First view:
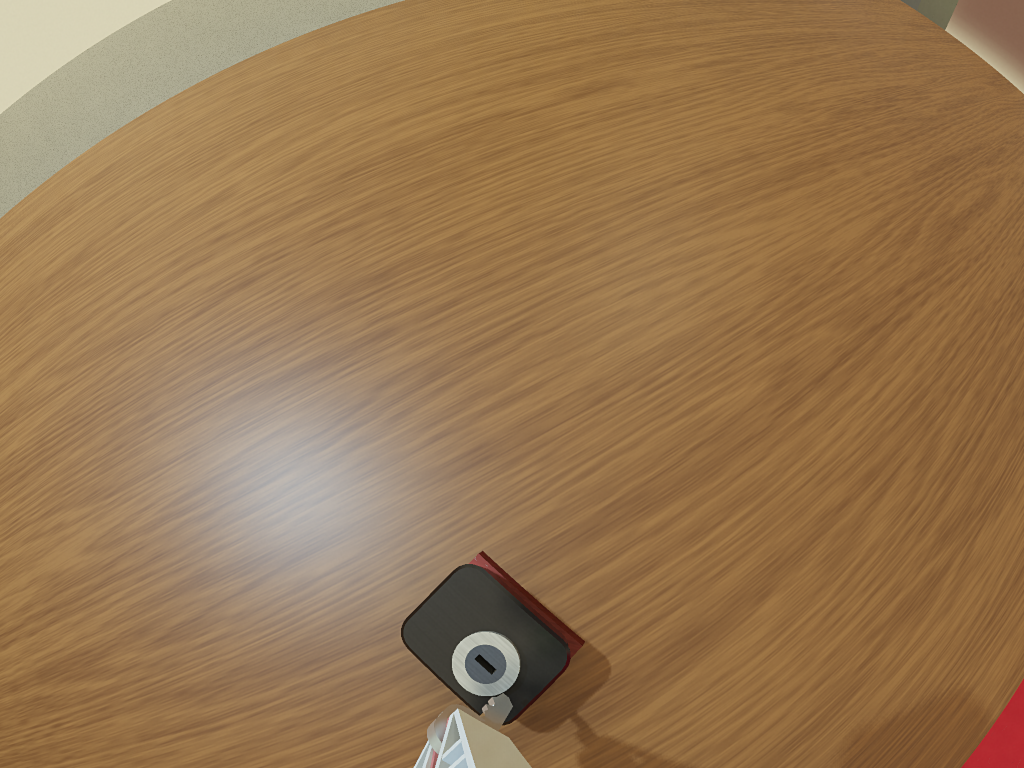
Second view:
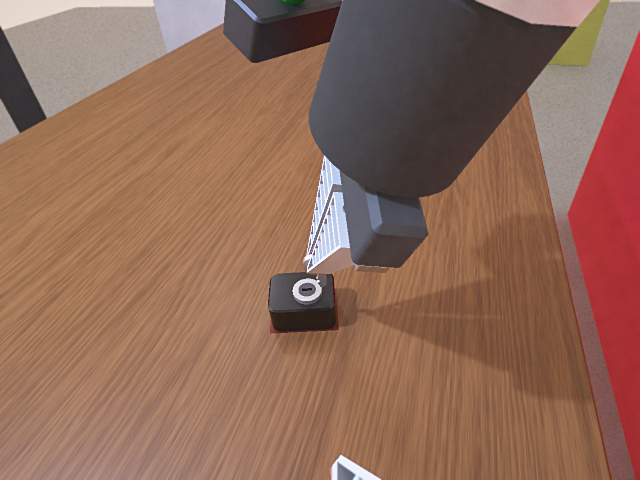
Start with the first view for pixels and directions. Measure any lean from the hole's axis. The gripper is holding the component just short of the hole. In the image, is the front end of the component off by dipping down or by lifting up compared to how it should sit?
up

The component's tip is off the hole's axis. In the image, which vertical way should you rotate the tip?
Down

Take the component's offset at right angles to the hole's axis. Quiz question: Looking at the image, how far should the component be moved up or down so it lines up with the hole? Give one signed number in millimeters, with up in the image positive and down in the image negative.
+9.5 mm

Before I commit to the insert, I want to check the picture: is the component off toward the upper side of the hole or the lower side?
It's off toward the lower side in the picture.

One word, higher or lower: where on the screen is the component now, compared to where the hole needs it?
lower

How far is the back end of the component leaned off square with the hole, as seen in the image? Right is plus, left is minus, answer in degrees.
-9°

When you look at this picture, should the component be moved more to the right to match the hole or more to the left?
left

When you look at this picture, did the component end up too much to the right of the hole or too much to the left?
right
